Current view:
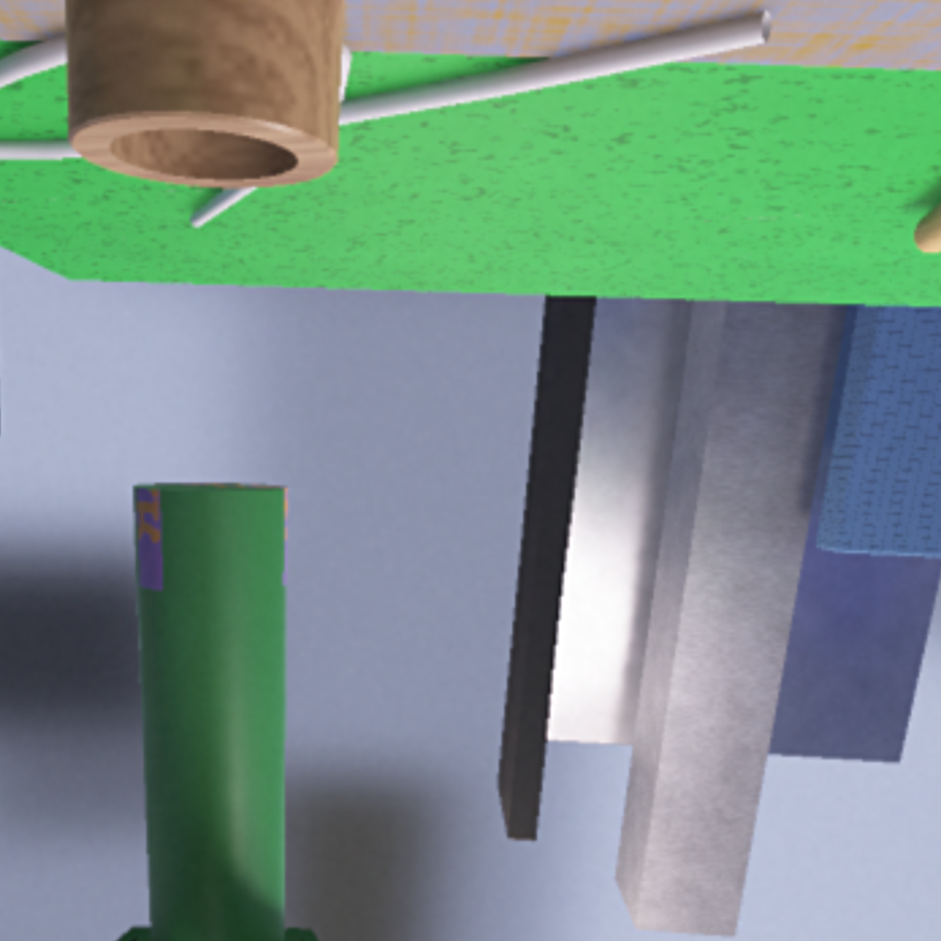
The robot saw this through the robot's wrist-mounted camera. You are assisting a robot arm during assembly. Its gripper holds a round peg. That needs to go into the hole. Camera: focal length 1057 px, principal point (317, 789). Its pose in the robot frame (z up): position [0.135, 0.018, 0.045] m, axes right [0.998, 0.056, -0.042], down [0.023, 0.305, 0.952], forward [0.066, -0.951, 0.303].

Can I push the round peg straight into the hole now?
No. Move the round peg 12.6 mm away from the camera. Then guide it straight in.
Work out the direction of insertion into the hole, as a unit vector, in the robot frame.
[0.00, 0.00, -1.00]
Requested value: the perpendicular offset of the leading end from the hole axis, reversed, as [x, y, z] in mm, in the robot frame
[-1.6, -12.6, 0.0]
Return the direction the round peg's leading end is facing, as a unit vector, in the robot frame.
[-0.03, 0.02, -1.00]
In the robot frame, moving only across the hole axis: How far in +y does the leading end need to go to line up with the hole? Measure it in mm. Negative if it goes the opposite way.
-12.6
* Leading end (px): (210, 486)
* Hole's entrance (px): (204, 156)
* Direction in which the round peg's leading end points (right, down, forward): [0.02, -0.95, -0.32]
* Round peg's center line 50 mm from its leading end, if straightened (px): (205, 891)
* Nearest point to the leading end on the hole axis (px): (201, 482)
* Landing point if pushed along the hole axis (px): (214, 125)
